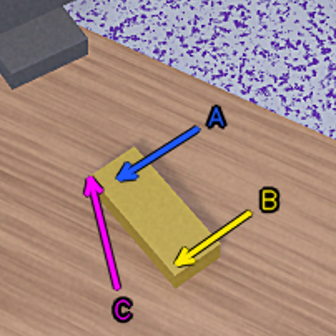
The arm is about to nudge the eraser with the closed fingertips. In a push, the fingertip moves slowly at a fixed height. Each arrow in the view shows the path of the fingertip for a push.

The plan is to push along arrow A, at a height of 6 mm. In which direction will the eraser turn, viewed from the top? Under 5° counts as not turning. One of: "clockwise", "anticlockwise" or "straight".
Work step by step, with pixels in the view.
The push goes from (196, 129) to (120, 177).
In the view, it goes mostly left.
The center of mass is at (154, 216).
The push's line passes above the center of mass.
Pushing left, above the center of mass, turns it counterclockwise.
Answer: anticlockwise
